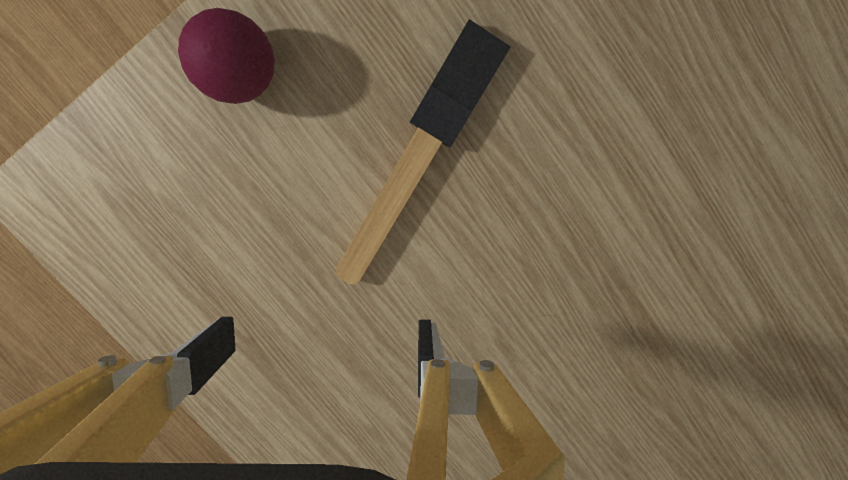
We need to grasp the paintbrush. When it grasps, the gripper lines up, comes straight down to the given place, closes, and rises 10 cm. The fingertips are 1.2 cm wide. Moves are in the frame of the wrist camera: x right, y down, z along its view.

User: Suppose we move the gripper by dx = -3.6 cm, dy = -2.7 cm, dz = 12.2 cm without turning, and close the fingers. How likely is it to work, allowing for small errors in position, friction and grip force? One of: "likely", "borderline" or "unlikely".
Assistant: unlikely

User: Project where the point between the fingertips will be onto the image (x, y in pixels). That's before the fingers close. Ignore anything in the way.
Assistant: (315, 256)

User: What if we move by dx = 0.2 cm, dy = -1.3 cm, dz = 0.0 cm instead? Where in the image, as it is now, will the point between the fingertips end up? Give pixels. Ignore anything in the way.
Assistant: (332, 302)

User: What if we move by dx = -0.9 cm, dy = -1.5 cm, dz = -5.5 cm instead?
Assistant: (248, 324)

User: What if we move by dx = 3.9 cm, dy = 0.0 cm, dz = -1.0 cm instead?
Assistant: (423, 341)

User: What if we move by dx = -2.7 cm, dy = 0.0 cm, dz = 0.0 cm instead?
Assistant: (259, 335)

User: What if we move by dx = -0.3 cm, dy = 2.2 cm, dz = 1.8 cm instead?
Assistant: (328, 376)

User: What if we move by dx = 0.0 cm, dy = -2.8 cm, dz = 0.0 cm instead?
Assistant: (327, 264)

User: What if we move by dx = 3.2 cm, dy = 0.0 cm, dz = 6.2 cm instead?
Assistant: (412, 309)

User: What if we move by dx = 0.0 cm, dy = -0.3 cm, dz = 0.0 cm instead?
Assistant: (327, 328)
